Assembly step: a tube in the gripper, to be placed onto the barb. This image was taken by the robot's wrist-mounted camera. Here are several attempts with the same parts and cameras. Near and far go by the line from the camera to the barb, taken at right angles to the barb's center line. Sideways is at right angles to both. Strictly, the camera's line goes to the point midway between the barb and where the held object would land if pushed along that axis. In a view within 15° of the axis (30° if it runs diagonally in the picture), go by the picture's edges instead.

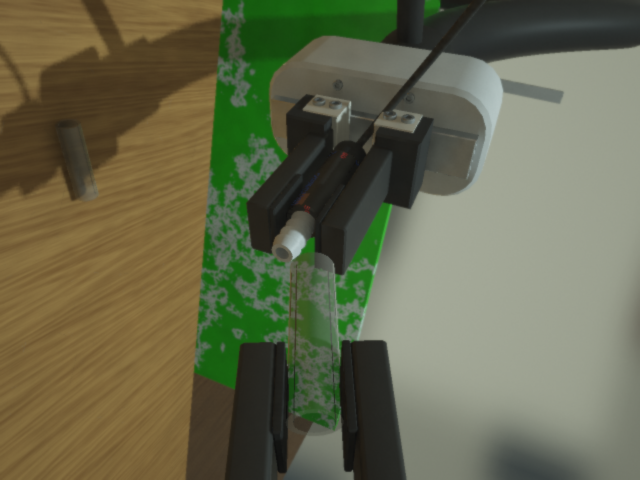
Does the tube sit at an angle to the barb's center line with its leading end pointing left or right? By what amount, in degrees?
Left, 23°

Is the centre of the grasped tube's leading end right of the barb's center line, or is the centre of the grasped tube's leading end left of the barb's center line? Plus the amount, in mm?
Right, 11 mm

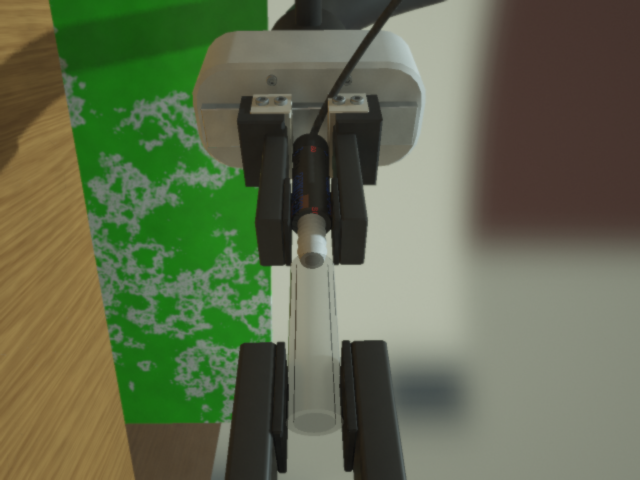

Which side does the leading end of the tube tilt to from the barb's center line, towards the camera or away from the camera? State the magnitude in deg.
0°

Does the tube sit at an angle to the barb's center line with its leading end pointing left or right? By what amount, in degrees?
0°

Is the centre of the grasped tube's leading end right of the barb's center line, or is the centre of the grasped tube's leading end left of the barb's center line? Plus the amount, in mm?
0 mm

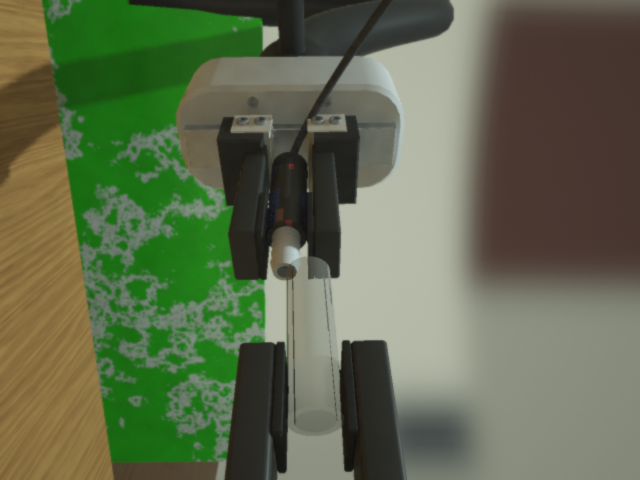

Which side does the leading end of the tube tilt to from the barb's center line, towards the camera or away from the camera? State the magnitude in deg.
Towards, 1°

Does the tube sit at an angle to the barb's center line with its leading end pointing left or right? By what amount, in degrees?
Left, 2°

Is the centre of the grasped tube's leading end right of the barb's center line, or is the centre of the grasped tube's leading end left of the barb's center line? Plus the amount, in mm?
Right, 8 mm

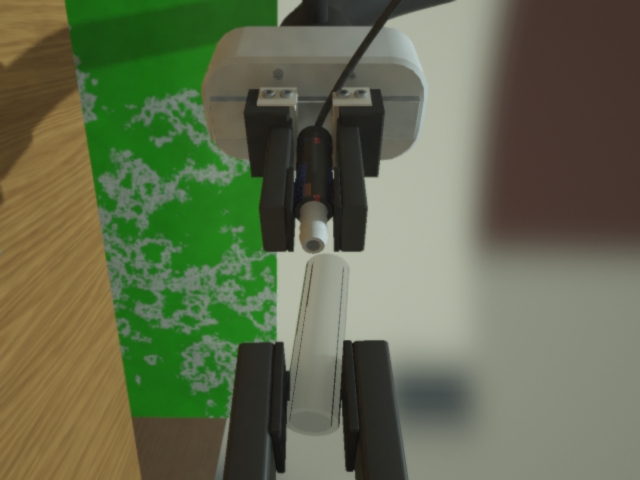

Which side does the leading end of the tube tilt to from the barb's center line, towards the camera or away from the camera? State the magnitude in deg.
Away, 1°

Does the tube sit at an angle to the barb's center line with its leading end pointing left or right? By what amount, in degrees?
Right, 5°

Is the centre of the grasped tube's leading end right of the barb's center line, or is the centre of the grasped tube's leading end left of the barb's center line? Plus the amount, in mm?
Right, 5 mm

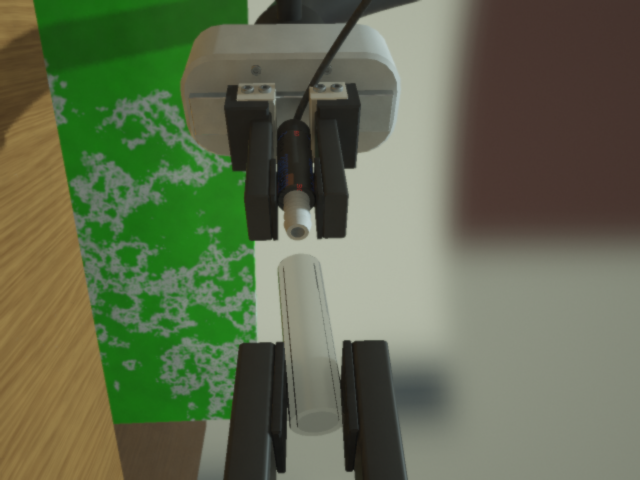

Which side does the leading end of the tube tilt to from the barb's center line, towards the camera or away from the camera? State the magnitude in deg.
0°

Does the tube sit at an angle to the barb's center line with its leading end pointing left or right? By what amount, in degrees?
Left, 3°

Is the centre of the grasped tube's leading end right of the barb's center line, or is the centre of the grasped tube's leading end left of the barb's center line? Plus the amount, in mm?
0 mm
